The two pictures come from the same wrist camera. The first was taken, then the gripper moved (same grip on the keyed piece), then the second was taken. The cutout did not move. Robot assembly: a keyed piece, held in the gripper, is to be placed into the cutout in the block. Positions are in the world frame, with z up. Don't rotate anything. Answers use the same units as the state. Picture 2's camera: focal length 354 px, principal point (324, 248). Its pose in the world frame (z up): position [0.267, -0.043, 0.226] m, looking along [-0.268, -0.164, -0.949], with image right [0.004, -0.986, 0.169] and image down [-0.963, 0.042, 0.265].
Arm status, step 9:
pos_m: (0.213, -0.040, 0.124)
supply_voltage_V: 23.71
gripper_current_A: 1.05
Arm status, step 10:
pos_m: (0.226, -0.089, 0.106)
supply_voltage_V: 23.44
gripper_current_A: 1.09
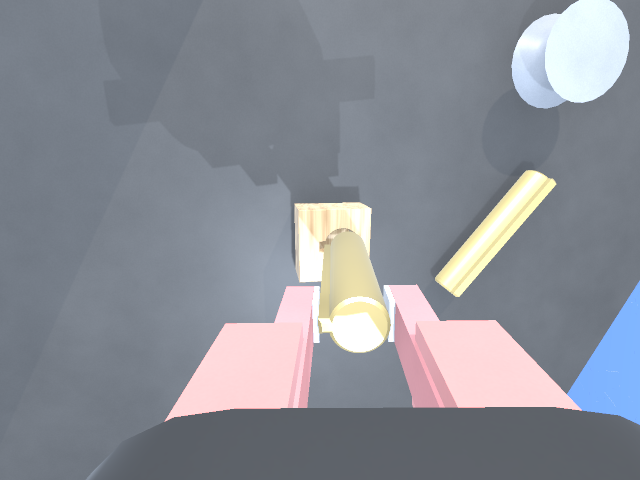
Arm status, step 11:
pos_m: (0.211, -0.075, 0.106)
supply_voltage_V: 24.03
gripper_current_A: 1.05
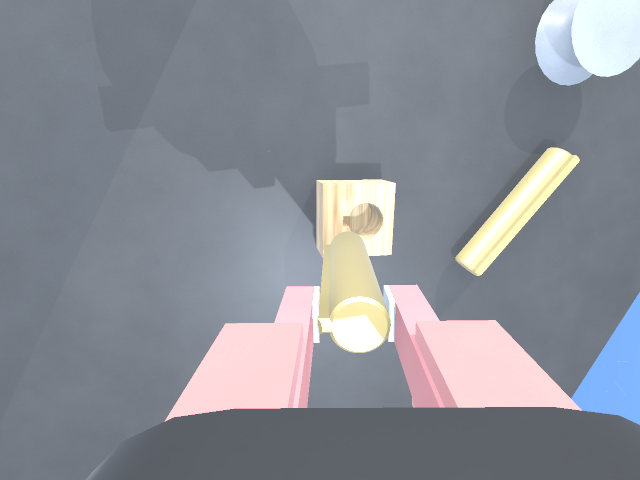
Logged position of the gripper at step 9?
(0.213, -0.040, 0.124)

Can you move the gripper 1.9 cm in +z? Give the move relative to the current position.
(0.000, 0.000, 0.019)
